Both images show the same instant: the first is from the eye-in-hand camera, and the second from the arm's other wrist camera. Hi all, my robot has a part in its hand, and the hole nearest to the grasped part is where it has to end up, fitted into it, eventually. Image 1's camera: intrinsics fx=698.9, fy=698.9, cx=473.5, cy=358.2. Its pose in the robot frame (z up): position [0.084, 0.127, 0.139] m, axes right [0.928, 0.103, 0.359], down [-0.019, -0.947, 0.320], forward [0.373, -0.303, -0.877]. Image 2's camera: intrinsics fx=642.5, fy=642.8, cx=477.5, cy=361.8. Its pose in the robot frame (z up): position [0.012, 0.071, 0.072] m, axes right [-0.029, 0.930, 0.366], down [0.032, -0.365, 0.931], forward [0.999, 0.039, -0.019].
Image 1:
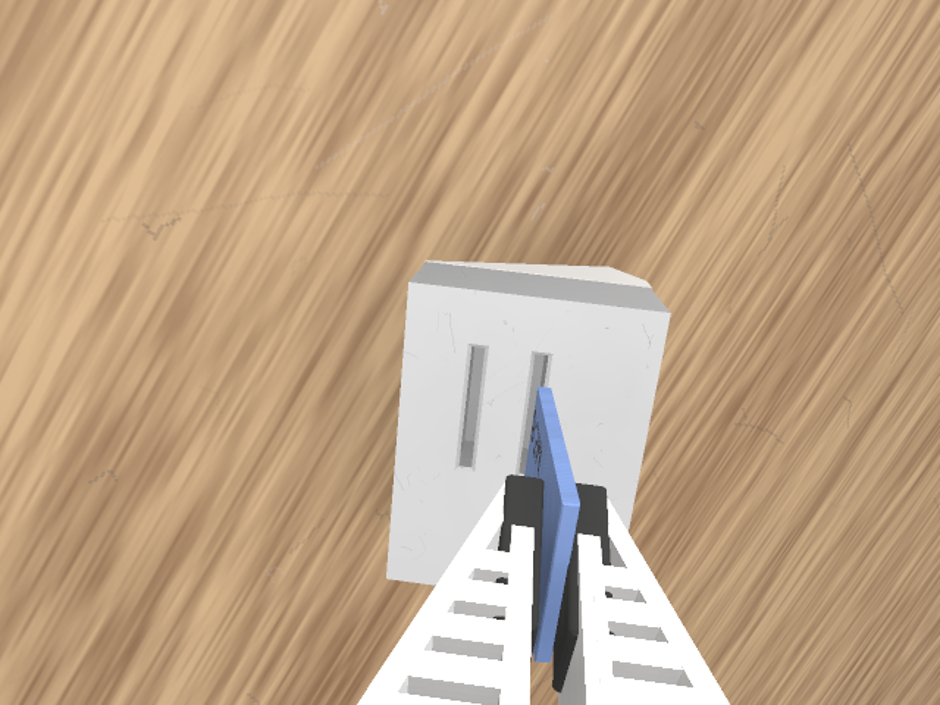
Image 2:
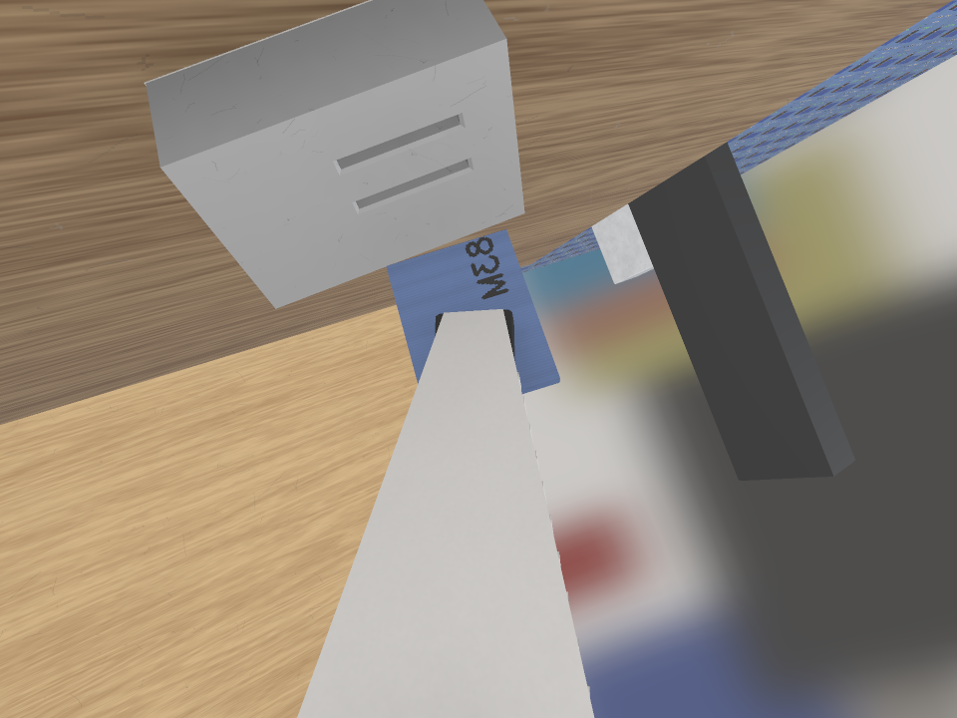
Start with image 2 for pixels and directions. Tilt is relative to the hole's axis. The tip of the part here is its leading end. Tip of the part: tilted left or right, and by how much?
Right by 5°
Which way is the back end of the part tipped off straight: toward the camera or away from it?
The back end is tipped away from the camera.
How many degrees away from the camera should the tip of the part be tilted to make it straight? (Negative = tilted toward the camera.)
5°
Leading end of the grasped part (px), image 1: [534, 453]
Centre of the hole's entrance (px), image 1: [533, 417]
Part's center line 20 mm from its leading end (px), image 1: [546, 527]
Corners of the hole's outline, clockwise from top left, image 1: [535, 355], [548, 357], [531, 476], [518, 475]
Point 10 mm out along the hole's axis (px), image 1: [533, 439]
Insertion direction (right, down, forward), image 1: [0.08, -0.30, 0.95]
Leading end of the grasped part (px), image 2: [446, 249]
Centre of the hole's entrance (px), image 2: [414, 186]
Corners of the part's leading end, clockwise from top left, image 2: [385, 265], [506, 228], [506, 234], [388, 270]
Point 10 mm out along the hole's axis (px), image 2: [429, 221]
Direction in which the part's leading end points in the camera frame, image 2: [-0.28, -0.89, 0.37]
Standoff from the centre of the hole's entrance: 17.9 mm
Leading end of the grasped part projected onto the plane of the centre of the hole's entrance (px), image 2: [418, 184]
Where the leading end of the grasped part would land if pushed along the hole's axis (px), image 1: [533, 412]
